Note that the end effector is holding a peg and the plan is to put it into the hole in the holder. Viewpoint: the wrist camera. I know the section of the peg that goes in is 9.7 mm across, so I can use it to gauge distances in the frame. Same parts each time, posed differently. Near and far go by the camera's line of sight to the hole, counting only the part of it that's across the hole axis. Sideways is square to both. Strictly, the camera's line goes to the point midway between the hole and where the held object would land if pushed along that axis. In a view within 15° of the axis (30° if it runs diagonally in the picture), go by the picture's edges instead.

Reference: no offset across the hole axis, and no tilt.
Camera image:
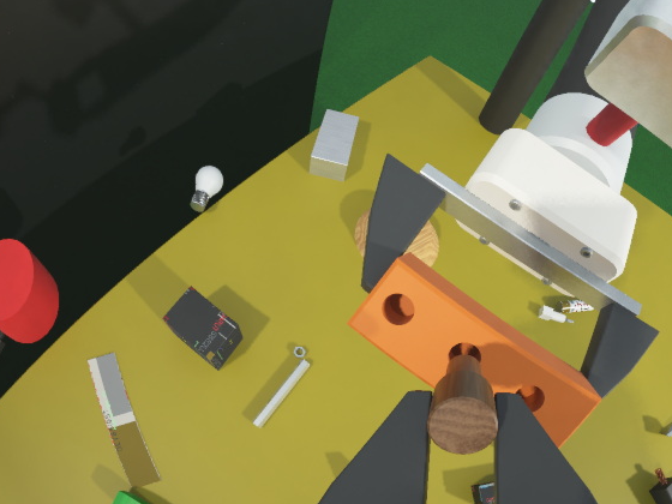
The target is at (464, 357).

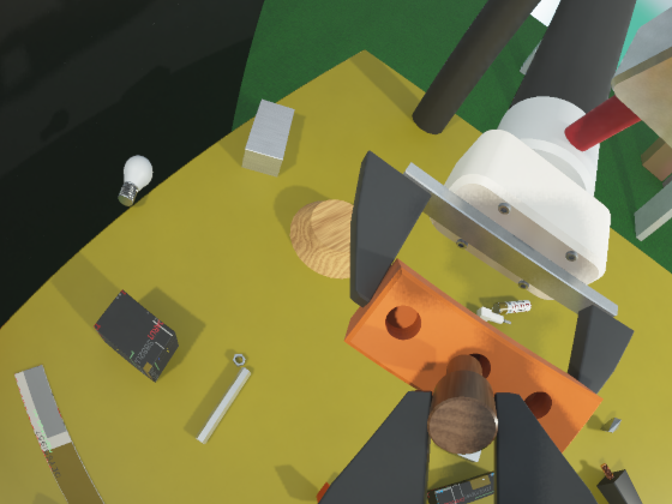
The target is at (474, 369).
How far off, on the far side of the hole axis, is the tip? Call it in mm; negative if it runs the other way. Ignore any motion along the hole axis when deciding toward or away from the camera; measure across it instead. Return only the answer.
-3.0
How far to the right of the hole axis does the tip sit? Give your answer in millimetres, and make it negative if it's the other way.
-2.3
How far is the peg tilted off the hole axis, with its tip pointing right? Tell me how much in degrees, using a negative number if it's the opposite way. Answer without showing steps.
11
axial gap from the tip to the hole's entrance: 2.9 mm

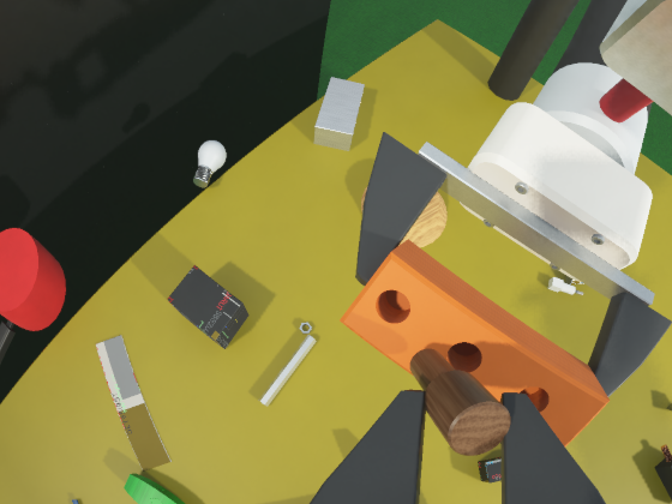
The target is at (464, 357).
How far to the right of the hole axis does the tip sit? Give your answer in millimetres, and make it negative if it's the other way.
-10.4
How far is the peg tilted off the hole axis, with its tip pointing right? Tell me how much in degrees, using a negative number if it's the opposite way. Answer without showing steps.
-25
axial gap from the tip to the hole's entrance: 4.5 mm

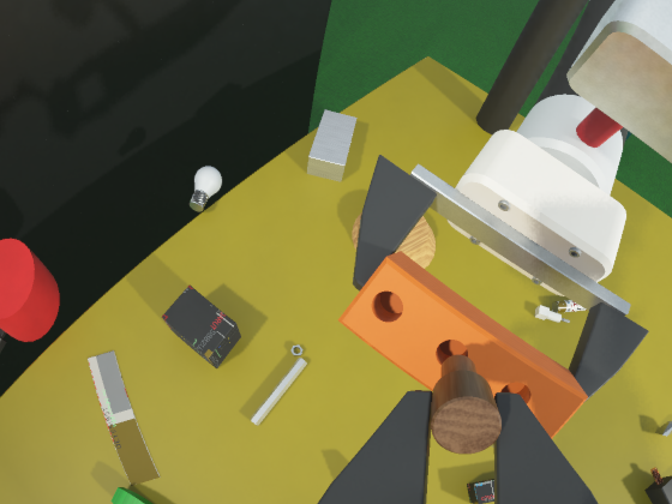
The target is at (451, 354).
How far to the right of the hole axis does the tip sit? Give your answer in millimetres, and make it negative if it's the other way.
2.2
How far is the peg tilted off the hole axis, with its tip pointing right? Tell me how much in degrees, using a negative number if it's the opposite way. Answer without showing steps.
-4
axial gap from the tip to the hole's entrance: 13.1 mm

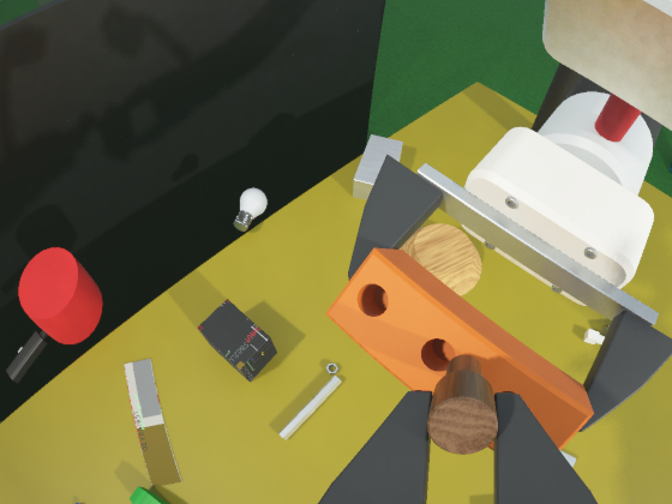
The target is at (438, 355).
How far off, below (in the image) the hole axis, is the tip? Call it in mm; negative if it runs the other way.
3.5
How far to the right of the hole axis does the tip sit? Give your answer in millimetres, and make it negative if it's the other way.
7.7
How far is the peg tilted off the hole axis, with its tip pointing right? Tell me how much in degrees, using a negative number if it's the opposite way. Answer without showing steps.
-9
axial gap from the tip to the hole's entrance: 0.8 mm

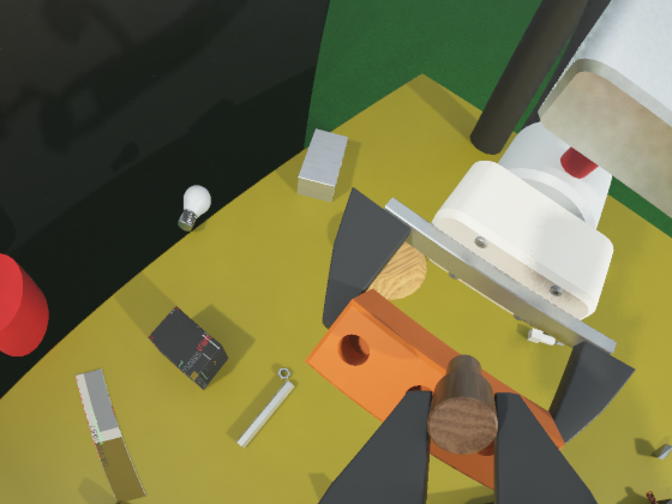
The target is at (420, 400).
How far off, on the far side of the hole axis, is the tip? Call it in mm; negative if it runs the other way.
-14.5
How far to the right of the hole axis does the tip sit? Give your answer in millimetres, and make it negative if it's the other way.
10.8
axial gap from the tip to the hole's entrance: 5.1 mm

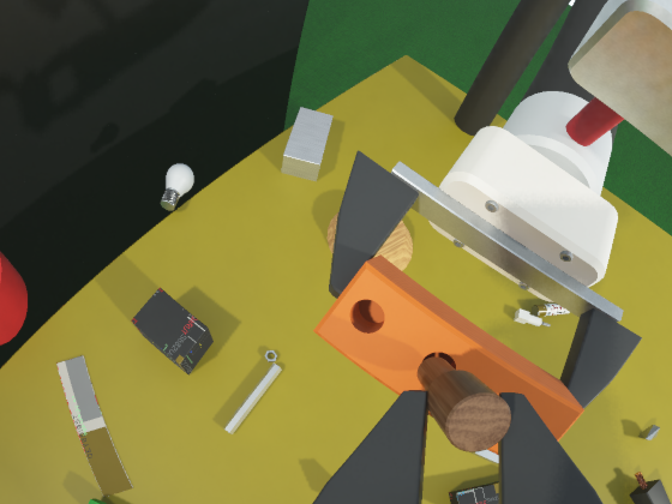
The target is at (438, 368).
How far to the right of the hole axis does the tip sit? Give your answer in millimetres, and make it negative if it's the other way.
-1.5
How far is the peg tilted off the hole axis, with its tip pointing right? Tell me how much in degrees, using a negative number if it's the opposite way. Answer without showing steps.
-16
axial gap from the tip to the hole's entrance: 3.0 mm
